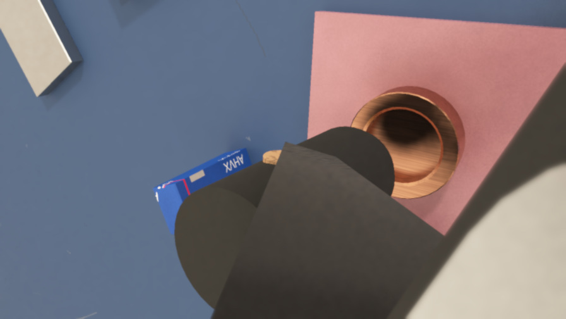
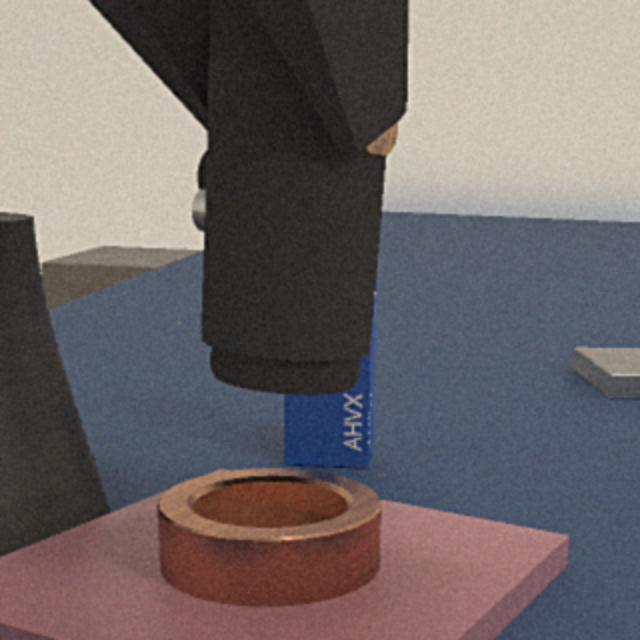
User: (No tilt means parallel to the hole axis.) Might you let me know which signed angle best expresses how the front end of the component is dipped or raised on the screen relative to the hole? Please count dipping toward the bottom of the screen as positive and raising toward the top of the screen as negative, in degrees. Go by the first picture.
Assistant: +3°
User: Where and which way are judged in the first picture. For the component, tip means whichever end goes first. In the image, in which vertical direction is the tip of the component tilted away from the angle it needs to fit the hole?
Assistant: Down
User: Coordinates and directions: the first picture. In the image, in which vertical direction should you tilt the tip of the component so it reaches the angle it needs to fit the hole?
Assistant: Up
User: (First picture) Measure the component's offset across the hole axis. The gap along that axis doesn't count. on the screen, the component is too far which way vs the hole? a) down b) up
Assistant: a
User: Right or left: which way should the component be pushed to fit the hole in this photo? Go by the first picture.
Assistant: It should be pushed to the right.
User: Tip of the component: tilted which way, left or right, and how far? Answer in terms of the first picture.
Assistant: 2° to the right
